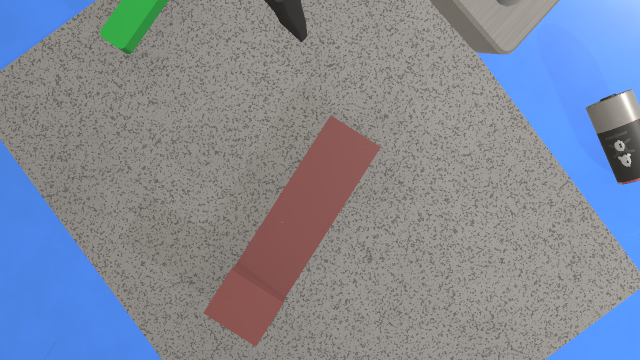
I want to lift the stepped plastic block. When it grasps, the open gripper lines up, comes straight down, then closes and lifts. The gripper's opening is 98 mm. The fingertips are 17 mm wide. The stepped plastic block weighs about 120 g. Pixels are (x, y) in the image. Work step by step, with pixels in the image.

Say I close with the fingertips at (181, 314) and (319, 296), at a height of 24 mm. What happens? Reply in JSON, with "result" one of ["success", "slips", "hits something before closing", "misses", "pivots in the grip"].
Way in: clear.
The fingers overlap it by 11 mm from their tips.
Width at the pads: 56 mm
Once gripped, the pads press on it head-on.
Weight: about 120 g
Center of mass: (284, 243), 49 mm horizontally from the middle of where it's gripped
The pads can hold that.
Answer: {"result": "success"}
